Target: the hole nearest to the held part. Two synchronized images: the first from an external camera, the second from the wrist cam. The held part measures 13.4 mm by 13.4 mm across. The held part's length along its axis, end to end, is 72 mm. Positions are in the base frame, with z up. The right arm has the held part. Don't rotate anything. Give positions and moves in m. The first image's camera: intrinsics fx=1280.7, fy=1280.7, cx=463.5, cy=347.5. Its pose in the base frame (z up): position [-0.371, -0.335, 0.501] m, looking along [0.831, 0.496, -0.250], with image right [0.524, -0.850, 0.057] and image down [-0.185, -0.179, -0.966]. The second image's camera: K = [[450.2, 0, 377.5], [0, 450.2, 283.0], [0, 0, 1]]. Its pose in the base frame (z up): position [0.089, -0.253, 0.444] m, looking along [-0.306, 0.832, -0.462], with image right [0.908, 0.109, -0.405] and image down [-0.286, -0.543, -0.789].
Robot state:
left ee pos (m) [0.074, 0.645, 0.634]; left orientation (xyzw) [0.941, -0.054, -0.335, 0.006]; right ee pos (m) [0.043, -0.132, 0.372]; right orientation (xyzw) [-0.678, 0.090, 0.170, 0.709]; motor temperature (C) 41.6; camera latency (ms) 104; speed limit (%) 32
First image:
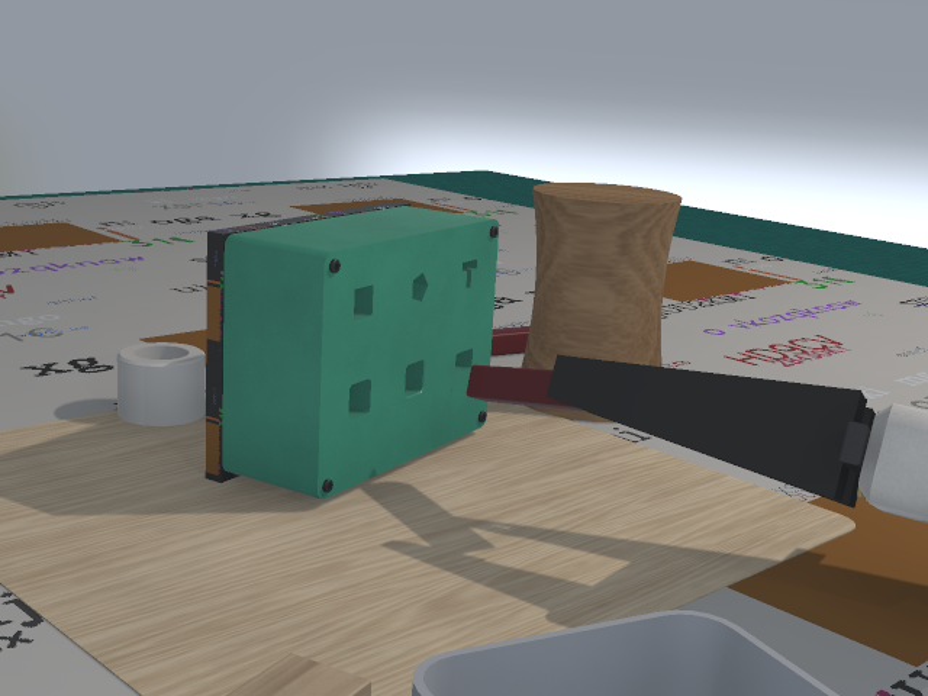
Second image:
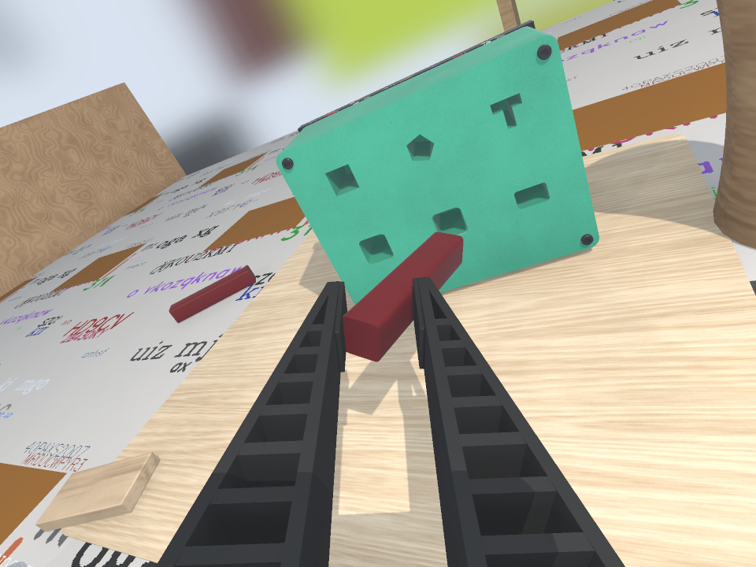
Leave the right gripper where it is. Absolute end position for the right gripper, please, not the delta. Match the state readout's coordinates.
[0.043, -0.132, 0.372]

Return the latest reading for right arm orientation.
[-0.678, 0.090, 0.170, 0.709]

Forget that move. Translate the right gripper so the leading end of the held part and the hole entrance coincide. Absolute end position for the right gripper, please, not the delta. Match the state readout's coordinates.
[0.043, -0.100, 0.367]
